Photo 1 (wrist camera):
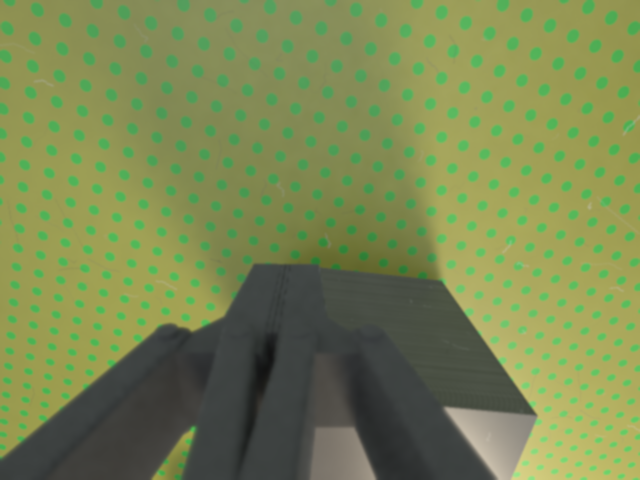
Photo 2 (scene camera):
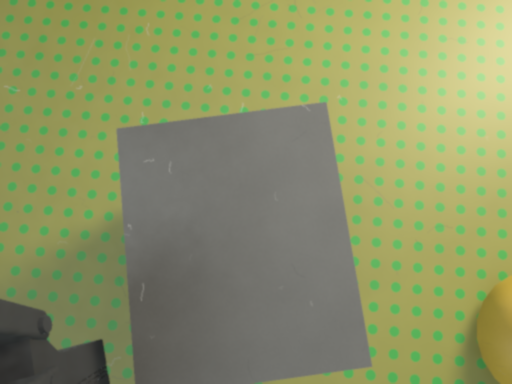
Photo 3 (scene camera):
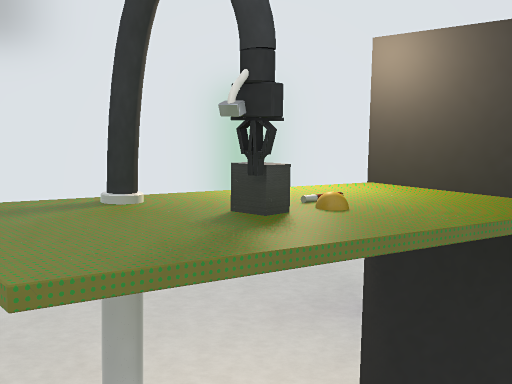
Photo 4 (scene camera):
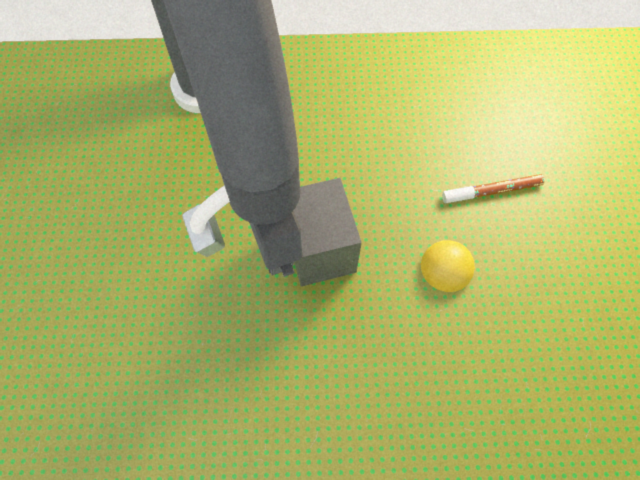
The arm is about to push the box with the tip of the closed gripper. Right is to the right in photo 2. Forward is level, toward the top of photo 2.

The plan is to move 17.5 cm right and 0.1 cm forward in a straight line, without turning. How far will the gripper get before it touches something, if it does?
About 1.5 cm
